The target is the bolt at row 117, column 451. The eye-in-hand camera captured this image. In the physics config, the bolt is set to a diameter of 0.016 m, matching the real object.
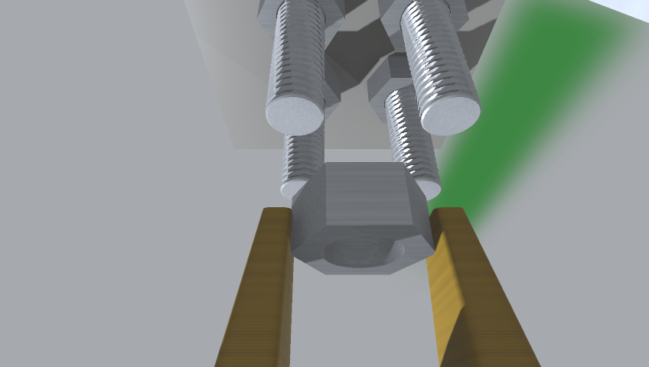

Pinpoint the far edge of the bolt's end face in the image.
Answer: (451, 135)

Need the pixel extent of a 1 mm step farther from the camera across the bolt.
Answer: 2.5

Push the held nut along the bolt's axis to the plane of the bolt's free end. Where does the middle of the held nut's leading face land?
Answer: (353, 113)

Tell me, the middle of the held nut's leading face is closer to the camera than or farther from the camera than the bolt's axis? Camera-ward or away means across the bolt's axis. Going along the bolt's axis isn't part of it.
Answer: closer

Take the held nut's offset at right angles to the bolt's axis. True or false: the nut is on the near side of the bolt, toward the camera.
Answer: True

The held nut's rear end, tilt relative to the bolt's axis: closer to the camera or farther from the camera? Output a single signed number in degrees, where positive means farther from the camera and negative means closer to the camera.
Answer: 0

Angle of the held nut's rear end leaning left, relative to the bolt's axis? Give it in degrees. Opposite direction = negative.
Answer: 0
